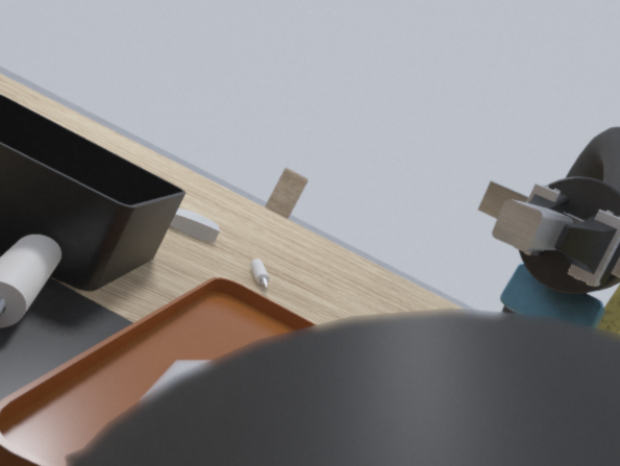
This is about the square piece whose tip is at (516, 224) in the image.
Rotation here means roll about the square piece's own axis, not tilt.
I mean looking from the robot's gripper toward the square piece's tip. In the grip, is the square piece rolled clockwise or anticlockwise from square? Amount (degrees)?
2° clockwise
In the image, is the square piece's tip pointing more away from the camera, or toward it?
Toward
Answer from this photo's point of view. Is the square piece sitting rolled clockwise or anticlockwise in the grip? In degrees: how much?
2° anticlockwise
